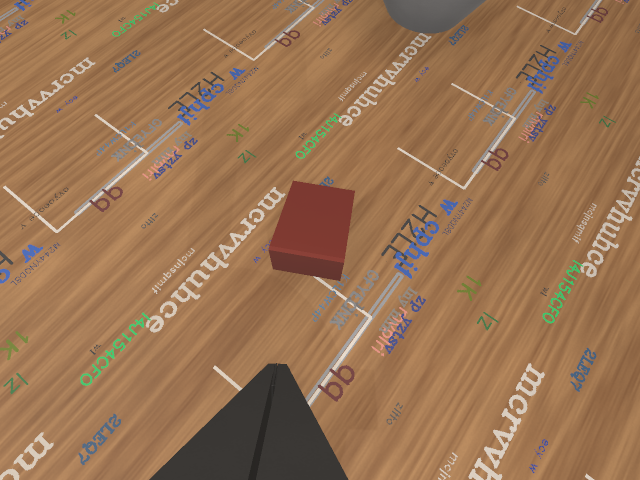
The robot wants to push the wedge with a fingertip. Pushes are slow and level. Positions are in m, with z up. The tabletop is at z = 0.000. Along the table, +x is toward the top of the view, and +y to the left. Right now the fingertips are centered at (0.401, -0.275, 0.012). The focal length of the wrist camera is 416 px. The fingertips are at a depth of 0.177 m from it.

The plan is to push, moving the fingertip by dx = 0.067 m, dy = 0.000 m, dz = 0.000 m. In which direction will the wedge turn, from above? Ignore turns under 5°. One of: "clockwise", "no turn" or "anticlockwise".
clockwise

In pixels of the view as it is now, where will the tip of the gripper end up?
(282, 231)

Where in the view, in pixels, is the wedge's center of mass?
(313, 234)

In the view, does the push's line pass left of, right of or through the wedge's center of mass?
Left of it
